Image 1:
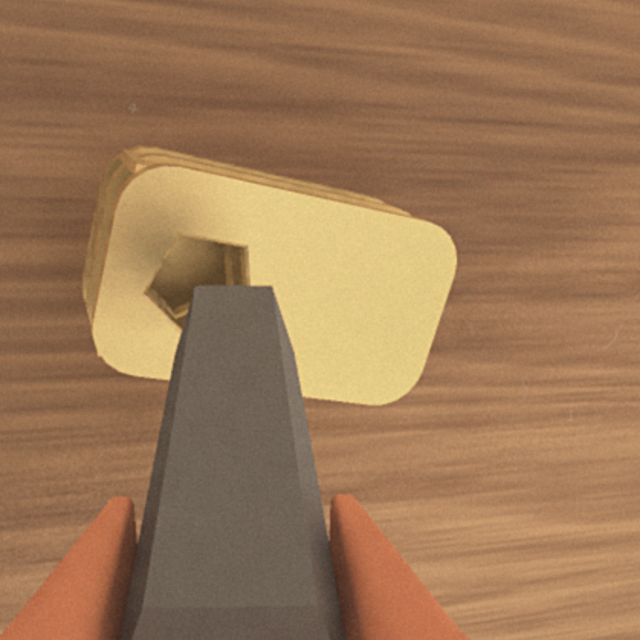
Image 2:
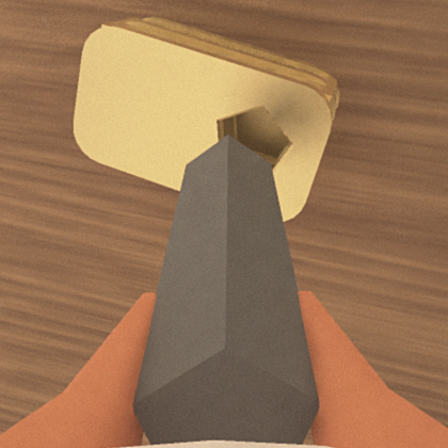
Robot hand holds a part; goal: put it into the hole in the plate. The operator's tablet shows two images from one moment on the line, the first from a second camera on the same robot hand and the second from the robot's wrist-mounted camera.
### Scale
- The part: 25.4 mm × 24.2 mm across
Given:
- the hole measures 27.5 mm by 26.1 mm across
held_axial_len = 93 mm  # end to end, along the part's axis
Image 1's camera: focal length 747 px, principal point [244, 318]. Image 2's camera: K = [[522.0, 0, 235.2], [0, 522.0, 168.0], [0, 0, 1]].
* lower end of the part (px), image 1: [234, 334]
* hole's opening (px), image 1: [202, 286]
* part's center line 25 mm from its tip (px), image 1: [234, 386]
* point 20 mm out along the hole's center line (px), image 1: [221, 312]
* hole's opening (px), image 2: [251, 144]
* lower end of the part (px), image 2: [228, 177]
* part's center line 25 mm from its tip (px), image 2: [228, 212]
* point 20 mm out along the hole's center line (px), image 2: [237, 163]
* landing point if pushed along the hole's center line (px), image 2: [252, 143]
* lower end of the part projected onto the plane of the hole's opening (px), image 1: [201, 288]

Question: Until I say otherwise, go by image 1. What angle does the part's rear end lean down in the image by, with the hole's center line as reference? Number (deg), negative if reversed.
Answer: 1

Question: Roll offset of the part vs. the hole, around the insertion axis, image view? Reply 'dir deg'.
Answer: ccw 15

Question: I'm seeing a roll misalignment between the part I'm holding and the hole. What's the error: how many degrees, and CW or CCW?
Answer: 15° CCW

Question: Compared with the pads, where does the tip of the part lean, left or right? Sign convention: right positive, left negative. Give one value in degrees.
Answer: 0

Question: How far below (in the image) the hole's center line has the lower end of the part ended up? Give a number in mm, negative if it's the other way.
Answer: 0.4

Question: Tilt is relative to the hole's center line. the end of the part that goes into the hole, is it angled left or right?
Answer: right

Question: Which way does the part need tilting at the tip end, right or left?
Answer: Left
